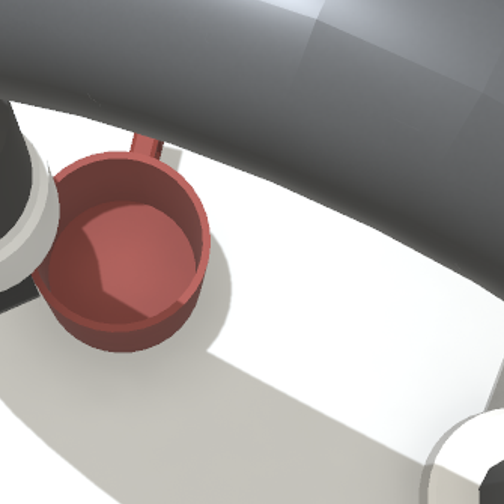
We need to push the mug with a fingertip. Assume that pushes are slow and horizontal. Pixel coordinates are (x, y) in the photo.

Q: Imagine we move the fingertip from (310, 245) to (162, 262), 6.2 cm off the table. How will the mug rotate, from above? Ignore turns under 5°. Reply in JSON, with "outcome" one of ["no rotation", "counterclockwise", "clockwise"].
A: {"outcome": "clockwise"}
